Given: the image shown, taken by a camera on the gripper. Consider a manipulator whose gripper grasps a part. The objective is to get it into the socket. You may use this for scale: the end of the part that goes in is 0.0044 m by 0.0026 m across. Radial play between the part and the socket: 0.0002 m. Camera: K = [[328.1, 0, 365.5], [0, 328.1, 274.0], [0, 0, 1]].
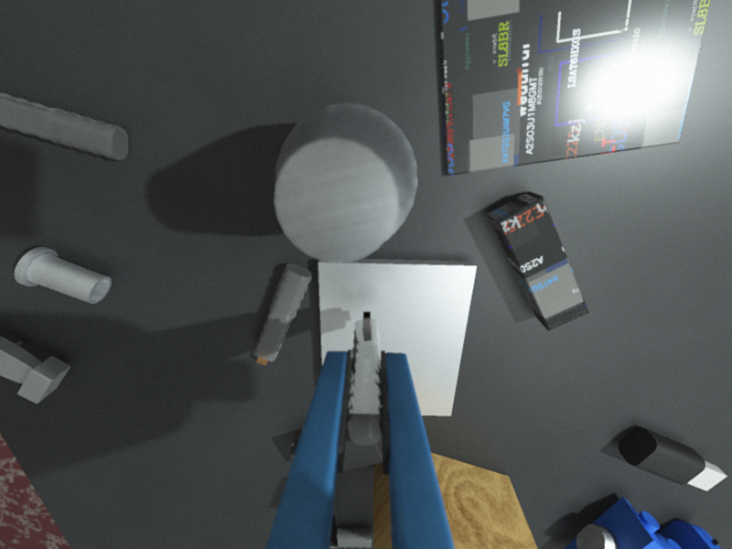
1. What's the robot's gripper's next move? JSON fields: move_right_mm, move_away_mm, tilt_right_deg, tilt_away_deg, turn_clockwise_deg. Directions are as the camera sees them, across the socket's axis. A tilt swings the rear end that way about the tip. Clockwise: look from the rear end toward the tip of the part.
{"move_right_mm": -0.3, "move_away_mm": 3.3, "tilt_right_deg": 0, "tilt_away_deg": 0, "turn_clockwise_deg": 10}
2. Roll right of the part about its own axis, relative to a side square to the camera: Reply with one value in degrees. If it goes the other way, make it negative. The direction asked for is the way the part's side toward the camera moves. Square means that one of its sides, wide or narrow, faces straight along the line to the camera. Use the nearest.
-10
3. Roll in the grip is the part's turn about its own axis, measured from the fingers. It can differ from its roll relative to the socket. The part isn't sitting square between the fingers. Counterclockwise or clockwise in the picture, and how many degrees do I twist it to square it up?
Clockwise, 10°
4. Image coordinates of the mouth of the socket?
(366, 316)
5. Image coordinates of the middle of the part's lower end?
(367, 322)
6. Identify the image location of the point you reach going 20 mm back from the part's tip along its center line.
(366, 355)
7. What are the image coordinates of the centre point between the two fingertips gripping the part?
(366, 360)
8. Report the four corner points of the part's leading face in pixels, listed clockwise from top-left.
(363, 317), (370, 317), (371, 327), (364, 327)
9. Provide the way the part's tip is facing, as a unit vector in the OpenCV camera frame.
[0.02, -0.40, 0.92]
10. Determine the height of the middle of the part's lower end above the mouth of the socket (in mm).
9.7
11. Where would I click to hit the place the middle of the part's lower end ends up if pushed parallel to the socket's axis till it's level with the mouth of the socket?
(367, 309)
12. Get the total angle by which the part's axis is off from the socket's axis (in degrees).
0
